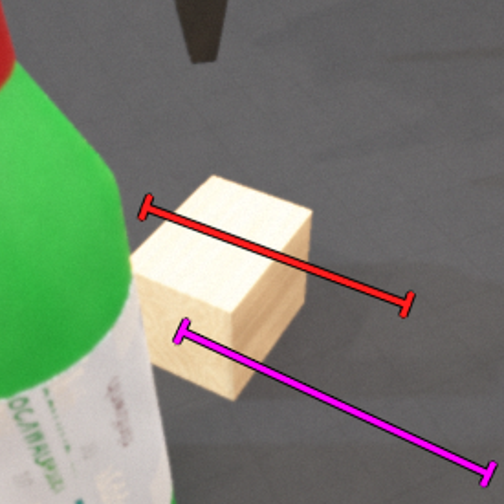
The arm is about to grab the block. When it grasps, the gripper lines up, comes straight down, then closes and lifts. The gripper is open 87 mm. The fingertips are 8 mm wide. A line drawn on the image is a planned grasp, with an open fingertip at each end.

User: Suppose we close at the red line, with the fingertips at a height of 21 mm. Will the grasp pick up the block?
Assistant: Yes
